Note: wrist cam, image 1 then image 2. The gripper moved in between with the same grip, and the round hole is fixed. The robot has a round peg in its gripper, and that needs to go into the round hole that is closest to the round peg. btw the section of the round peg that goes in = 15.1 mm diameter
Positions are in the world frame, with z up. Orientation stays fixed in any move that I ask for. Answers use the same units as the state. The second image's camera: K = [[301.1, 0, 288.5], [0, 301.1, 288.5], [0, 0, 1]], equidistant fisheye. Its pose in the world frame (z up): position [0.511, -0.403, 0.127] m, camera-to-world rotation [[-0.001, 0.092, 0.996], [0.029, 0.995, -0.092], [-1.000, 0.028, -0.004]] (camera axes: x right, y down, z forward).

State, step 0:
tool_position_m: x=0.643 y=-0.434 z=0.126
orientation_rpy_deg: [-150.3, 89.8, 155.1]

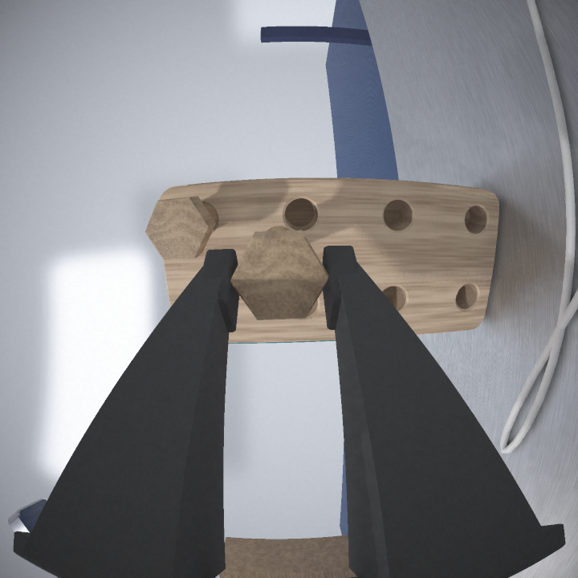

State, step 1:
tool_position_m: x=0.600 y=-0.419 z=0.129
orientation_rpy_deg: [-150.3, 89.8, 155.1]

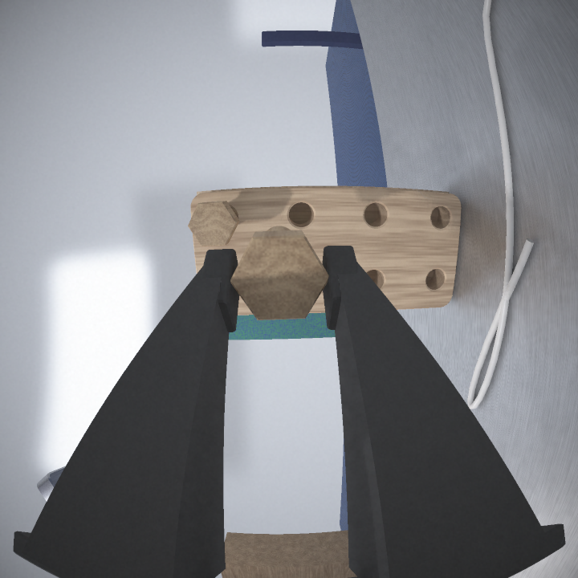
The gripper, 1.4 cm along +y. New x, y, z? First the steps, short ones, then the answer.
Now at x=0.600 y=-0.419 z=0.129
Move by x=0.000 y=0.014 z=0.000
x: 0.600 + 0.000 = 0.600
y: -0.419 + 0.014 = -0.405
z: 0.129 + 0.000 = 0.129
=> x=0.600 y=-0.405 z=0.129

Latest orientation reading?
[-150.3, 89.8, 155.1]

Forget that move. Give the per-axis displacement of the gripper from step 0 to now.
x=-0.043 y=0.015 z=0.003
